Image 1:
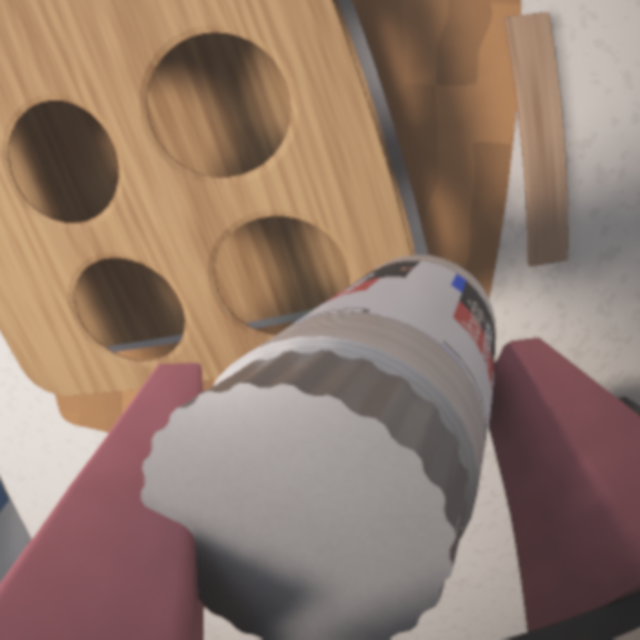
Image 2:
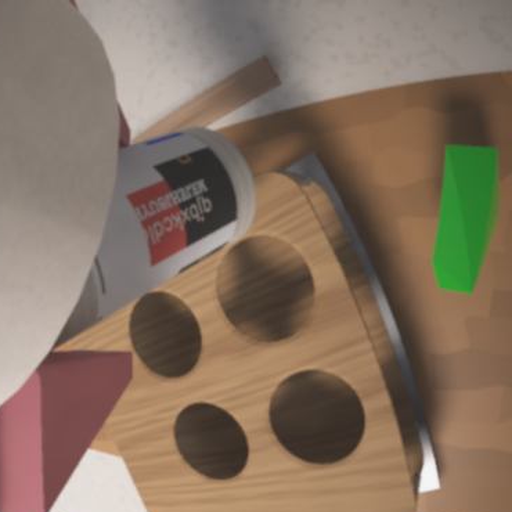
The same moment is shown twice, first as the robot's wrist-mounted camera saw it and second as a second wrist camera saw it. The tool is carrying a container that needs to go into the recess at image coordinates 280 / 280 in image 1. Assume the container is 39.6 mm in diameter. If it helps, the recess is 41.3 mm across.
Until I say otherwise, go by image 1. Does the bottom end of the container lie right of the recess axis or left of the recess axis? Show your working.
Leading end at (419, 332), recess at (280, 280)
Gap along the axis ≈ 25.2 mm
Pushed straight in, it lands at (413, 284)
Its miss has a component of 133.2 px right
Scale that way ≈ 3.38 px/mm
Offset = 133.2 / 3.38 = 39.4 mm
So: Right
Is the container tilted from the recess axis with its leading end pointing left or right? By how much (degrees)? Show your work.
Leading end at (419, 332)
50 mm back along its center line: (371, 410)
If it were straight, that would be at (430, 483)
The difference has a component of 73.3 px left
At about 5.65 px/mm, that's 73.3 / 5.65 = 13.0 mm
Its back end leans asin(13.0 / 50) = 15° that way, so its leading end points right
So: Right, 15 deg
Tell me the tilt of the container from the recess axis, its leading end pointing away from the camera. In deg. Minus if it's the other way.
16
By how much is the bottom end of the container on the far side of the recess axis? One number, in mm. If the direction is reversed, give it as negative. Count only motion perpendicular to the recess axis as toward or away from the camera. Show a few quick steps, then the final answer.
Image 1: leading end at (419, 332), recess at (280, 280)
Image 2: leading end at (208, 184), recess at (262, 290)
Let g be the gap along the axis, d the offset away from image 1's camera, and s the offset to the right in image 1
s ≈ 39.3 mm
In image 1 it looks 2.0 mm out along the axis: 0.49 g + 0.84 d - 0.21 s = 2.0
In image 2 it looks 0.4 mm out along the axis: 0.42 g - 0.86 d - 0.31 s = 0.4
Solving: g = 25.0 mm, d = -2.4 mm
So: -2.4
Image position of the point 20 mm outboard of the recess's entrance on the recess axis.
(269, 315)
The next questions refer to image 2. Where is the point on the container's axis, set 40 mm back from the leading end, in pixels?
(113, 227)
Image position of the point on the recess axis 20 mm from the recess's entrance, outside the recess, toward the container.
(240, 300)
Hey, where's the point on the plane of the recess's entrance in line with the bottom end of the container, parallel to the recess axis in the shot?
(241, 187)
